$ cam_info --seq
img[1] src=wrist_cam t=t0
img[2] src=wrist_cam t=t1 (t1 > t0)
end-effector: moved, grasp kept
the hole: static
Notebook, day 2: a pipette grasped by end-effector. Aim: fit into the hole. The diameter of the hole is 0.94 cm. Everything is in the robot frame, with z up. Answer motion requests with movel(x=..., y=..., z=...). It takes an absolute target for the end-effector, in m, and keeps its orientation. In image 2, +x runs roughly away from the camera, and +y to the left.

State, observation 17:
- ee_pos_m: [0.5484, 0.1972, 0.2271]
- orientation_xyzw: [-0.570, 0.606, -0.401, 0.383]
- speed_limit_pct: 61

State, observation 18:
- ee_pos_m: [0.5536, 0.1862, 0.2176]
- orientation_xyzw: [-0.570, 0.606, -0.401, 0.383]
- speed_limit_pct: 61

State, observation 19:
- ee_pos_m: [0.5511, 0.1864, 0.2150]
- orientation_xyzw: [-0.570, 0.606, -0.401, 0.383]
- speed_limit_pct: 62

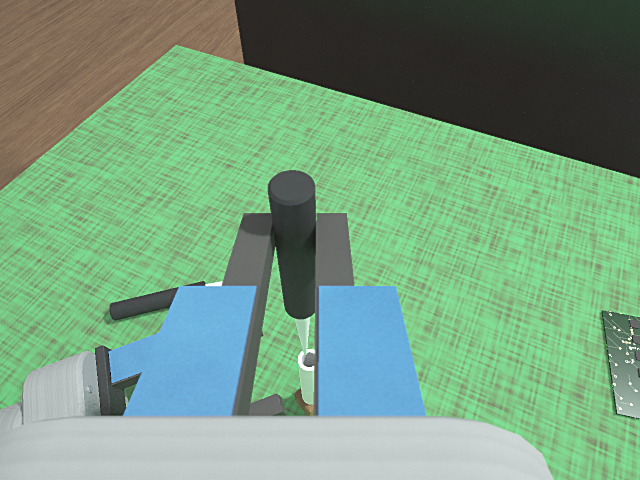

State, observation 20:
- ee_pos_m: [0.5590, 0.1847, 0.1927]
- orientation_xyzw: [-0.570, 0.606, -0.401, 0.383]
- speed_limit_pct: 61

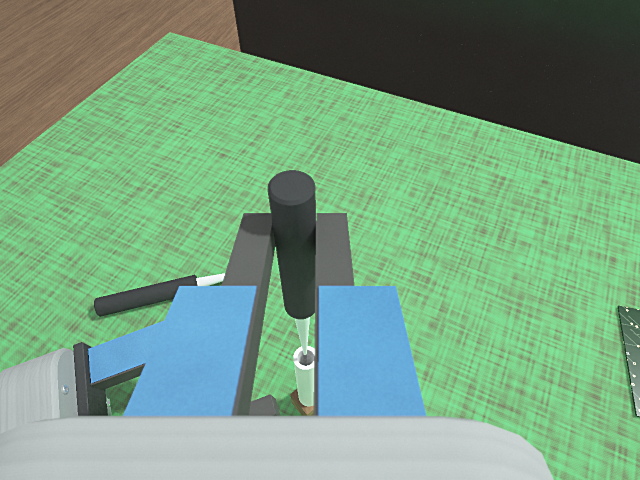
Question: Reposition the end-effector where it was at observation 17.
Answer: movel(x=0.5484, y=0.1972, z=0.2271)
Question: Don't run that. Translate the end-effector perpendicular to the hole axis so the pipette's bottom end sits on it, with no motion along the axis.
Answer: movel(x=0.5592, y=0.1845, z=0.1927)
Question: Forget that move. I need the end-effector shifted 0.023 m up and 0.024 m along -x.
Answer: movel(x=0.5350, y=0.1847, z=0.2157)
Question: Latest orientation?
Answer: [-0.570, 0.606, -0.401, 0.383]
